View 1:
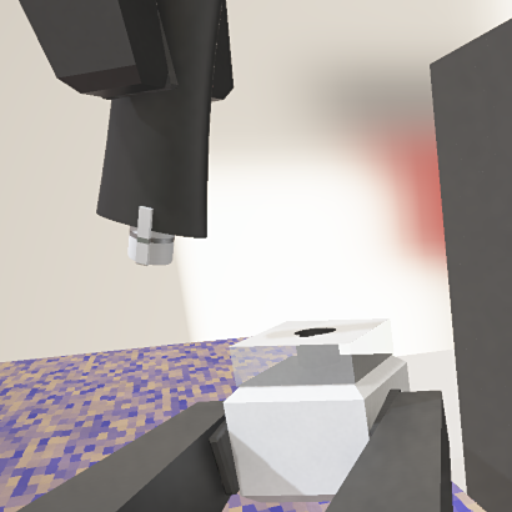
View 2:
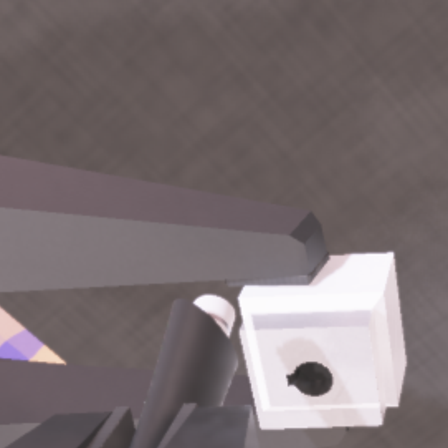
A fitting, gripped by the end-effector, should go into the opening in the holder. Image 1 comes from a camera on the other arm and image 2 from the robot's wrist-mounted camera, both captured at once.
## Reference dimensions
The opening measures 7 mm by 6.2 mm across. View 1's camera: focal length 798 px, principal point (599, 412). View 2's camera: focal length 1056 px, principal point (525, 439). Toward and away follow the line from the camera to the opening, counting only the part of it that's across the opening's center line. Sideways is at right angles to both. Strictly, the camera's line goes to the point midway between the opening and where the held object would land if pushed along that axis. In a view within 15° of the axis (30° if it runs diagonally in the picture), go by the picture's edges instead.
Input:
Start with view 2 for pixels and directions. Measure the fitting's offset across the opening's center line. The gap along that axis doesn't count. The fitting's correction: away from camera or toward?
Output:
Away from the camera.

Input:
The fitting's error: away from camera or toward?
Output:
Toward the camera.

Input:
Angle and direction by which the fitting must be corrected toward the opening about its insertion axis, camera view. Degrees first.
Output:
12° clockwise

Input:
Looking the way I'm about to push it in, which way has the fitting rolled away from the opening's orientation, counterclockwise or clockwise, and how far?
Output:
Counterclockwise, 12°.

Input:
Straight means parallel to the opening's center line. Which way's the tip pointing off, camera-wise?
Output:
Toward the camera.
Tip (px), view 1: (150, 259)
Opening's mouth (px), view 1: (315, 331)
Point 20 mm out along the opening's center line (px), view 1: (295, 194)
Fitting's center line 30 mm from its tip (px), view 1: (167, 28)
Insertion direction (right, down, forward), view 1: [0.04, 0.95, 0.30]
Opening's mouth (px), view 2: (312, 379)
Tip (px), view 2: (214, 309)
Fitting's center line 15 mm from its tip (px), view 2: (185, 397)
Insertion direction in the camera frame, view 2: [0.00, -0.56, 0.83]
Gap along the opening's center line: 12 mm
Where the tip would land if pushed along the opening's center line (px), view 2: (236, 269)
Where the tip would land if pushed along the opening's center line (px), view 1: (168, 346)
